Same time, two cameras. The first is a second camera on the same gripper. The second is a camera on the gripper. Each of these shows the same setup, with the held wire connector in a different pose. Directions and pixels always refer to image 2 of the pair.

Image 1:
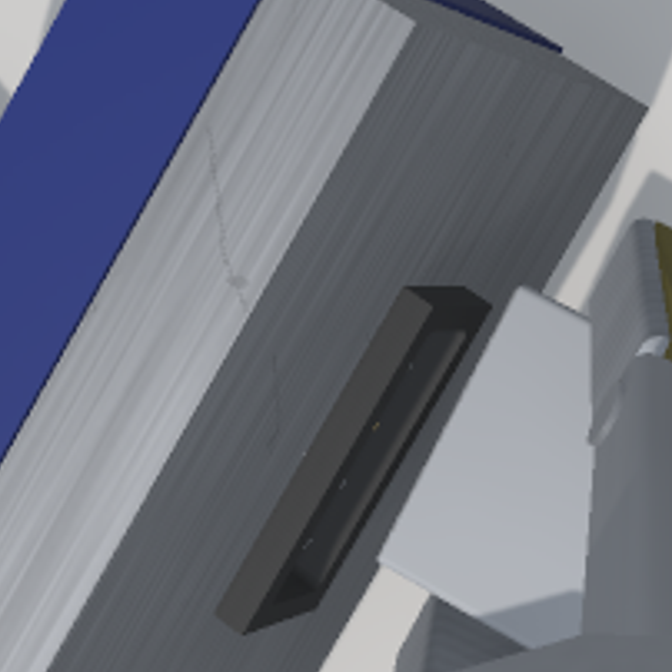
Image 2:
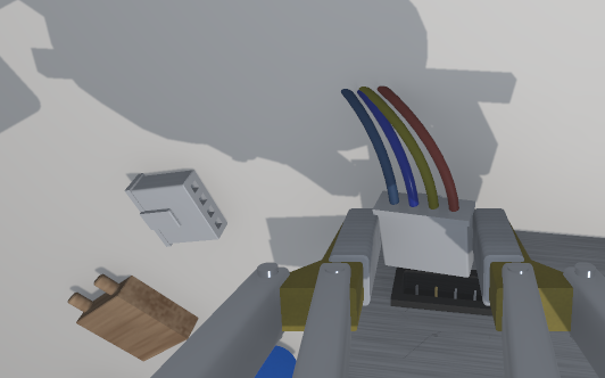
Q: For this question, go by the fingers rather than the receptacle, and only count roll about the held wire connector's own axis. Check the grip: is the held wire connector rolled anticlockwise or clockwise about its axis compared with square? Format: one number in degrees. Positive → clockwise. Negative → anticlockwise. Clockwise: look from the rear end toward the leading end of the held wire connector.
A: 15
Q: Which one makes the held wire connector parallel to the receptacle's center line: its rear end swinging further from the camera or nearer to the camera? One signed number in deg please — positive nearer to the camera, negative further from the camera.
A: 5
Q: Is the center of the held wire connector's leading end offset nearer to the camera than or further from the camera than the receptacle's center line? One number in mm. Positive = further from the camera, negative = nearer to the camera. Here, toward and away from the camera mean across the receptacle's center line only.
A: 6.3
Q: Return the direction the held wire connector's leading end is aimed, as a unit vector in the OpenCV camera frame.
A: [0.07, 0.85, 0.52]
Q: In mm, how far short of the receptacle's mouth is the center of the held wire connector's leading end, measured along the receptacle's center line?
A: 3.0 mm

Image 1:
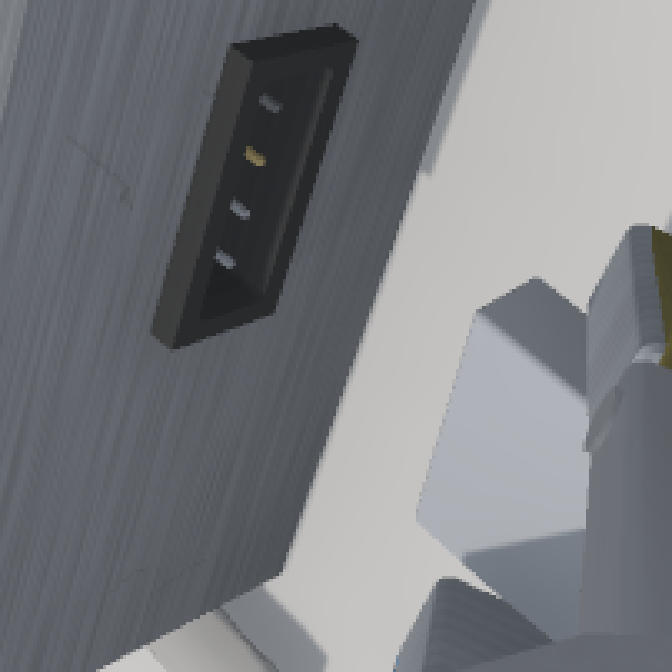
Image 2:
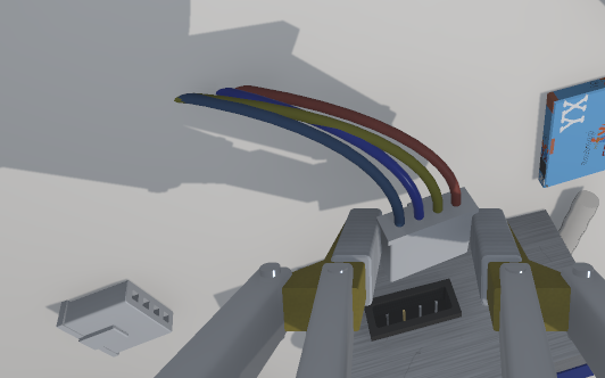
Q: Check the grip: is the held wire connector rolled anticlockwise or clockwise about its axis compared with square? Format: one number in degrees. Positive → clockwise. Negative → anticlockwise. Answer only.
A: -26
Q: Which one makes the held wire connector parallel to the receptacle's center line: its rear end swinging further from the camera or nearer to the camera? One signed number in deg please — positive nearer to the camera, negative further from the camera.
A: 1
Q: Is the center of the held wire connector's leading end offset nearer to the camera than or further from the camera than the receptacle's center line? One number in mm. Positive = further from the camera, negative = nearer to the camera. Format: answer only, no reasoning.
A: 2.2
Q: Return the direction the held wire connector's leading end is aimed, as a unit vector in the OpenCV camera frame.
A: [-0.05, 0.72, 0.69]
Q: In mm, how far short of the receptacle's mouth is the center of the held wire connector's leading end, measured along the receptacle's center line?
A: 28.6 mm

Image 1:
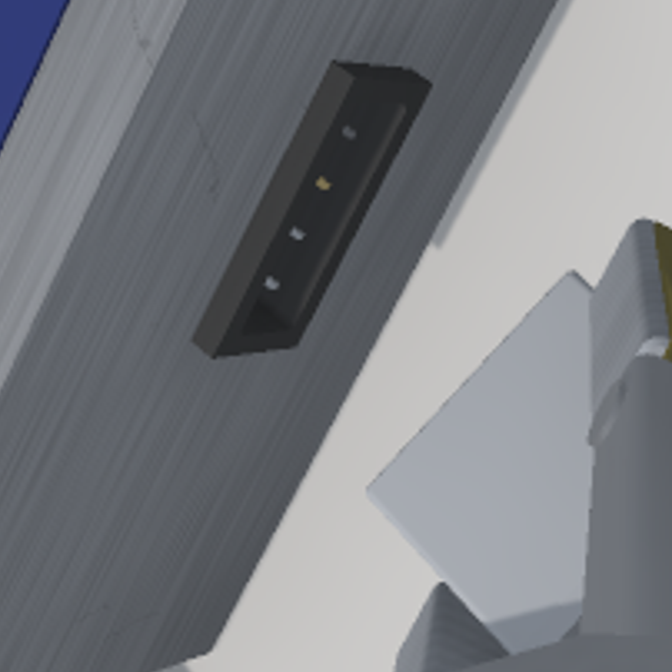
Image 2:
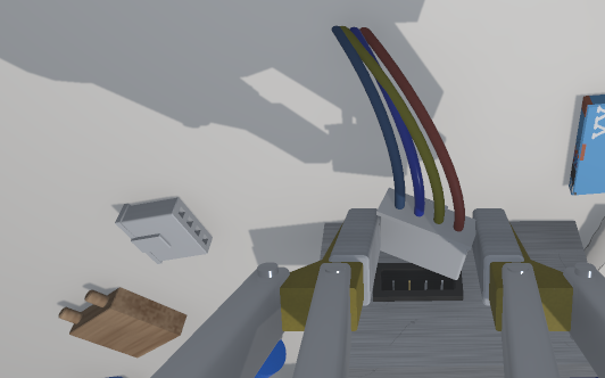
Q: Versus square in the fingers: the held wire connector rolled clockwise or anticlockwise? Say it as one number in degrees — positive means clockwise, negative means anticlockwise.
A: 20
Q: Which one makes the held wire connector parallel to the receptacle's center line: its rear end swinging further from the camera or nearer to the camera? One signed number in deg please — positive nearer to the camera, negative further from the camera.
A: -6
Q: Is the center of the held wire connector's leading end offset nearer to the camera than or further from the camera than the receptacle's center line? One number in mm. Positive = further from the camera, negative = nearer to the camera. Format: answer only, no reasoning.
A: -7.7
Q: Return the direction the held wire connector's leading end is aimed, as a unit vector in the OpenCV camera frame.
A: [-0.10, 0.65, 0.75]
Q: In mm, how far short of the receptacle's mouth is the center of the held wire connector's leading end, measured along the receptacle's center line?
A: 27.7 mm

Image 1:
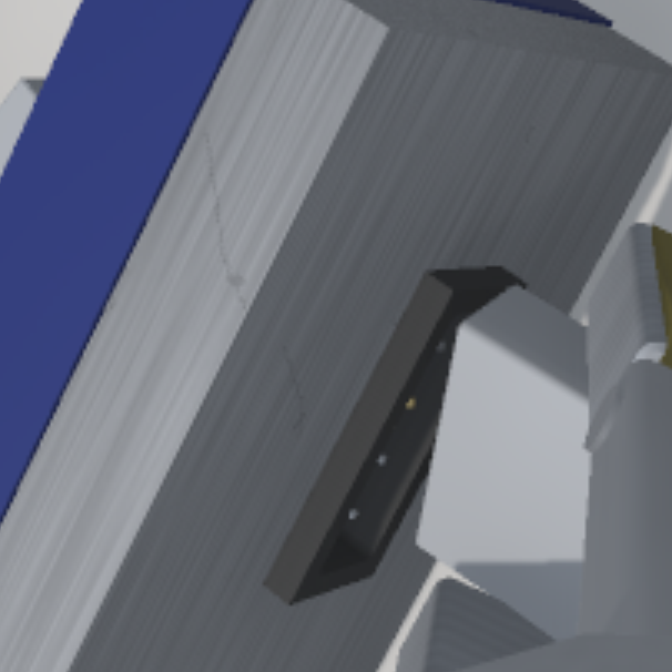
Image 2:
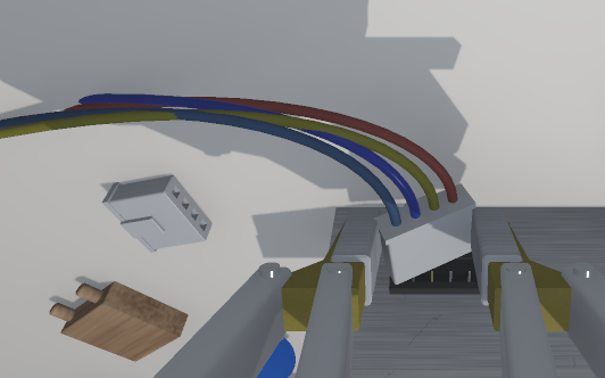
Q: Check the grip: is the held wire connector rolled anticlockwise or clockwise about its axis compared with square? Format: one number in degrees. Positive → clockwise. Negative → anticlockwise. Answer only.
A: -26
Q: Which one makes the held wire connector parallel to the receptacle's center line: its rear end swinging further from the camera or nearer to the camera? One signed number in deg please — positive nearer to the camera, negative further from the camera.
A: 0
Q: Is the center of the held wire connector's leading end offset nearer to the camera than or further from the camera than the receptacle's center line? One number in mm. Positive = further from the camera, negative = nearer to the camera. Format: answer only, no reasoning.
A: 2.5
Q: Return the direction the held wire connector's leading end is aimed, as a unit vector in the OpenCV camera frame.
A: [0.06, 0.76, 0.65]
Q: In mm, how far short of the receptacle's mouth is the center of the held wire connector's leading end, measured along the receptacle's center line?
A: 2.3 mm
